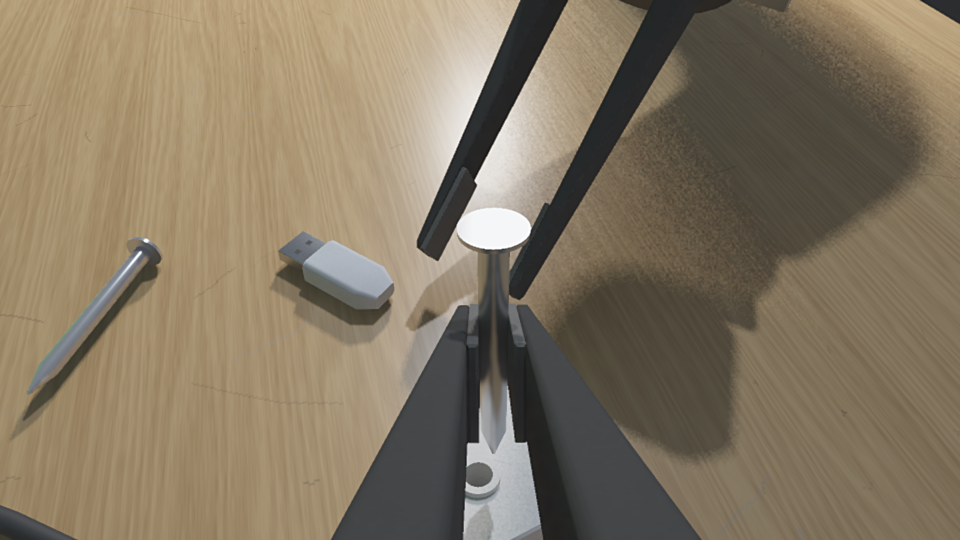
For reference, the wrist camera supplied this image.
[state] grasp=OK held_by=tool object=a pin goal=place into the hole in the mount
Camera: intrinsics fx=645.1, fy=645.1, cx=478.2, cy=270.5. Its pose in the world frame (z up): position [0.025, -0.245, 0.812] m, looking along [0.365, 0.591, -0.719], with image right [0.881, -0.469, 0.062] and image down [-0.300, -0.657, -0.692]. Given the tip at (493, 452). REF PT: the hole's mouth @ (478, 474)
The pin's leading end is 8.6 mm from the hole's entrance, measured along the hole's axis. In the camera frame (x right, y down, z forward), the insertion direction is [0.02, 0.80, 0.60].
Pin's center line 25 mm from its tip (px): (493, 368)
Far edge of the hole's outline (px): (478, 462)
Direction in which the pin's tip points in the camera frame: [0.01, 0.80, 0.60]
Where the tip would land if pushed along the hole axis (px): (493, 477)
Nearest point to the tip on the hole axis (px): (477, 449)
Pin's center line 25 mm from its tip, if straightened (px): (492, 368)
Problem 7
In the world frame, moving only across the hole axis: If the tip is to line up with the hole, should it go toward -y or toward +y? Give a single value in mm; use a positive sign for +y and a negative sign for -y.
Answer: 2.3
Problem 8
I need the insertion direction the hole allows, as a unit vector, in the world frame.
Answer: [0.00, -0.18, -0.98]
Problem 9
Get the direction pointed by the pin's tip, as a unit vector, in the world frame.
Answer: [-0.01, -0.17, -0.98]
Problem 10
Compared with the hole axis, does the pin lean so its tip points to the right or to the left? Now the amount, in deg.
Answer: 0°
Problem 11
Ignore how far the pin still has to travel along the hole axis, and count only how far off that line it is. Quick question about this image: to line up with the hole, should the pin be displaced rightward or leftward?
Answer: It should be displaced leftward.
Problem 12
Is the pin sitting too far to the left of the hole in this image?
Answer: No
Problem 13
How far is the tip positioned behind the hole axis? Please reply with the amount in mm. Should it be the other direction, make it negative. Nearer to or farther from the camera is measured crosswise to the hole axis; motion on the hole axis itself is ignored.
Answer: -0.9
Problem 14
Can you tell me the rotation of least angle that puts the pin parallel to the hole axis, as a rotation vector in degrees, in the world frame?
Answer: [0, 0, 0]
